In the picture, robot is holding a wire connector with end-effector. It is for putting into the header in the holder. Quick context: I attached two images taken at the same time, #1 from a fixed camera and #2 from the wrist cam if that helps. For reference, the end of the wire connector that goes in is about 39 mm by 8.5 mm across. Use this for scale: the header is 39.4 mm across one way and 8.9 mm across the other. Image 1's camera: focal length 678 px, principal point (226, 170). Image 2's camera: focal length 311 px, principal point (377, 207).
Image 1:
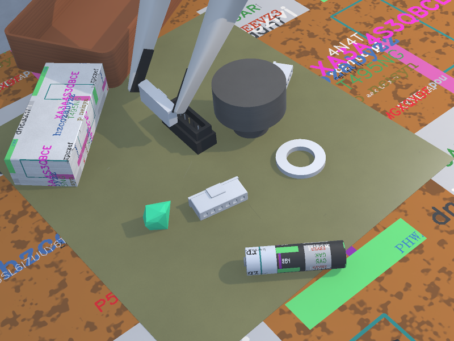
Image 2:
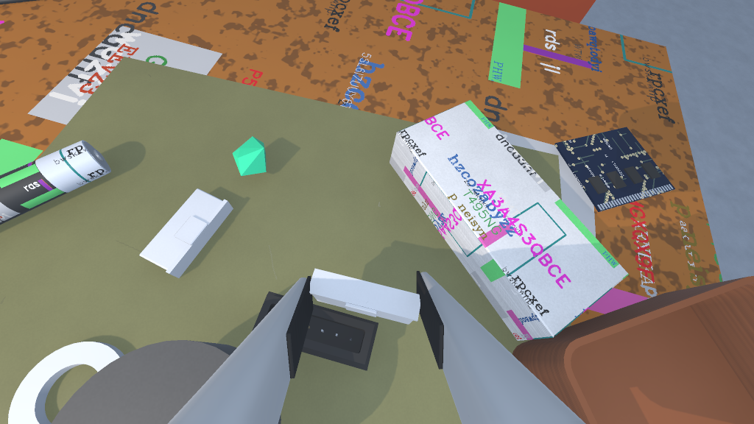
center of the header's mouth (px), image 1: (186, 114)
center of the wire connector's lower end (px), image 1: (159, 111)
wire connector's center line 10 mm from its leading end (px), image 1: (157, 102)
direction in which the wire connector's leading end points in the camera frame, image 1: [0.02, 0.64, 0.77]
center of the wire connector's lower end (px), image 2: (365, 302)
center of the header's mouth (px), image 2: (314, 328)
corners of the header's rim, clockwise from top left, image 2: (271, 302), (365, 330), (359, 354), (262, 325)
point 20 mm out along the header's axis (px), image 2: (309, 323)
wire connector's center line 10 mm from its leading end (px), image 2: (364, 297)
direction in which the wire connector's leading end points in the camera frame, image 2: [-0.03, 0.45, 0.89]
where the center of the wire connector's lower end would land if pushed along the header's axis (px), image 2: (364, 302)
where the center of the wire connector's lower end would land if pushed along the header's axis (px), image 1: (159, 112)
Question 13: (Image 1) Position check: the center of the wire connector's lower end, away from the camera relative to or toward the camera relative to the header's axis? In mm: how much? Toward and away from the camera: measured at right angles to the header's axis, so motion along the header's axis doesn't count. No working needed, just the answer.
away, 7.3 mm
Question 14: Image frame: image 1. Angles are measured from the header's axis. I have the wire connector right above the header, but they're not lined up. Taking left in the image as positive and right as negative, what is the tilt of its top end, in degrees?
-2°
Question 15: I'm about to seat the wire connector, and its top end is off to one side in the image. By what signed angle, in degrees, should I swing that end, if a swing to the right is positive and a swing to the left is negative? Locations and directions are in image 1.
-2°
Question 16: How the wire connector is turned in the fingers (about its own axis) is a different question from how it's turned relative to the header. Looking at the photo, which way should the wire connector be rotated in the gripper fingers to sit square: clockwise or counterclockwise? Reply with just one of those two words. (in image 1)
counterclockwise
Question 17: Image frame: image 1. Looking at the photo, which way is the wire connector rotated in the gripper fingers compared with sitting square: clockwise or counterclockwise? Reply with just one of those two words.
clockwise
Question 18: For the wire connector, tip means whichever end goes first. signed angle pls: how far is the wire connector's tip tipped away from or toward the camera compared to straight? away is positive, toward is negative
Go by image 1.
+4°
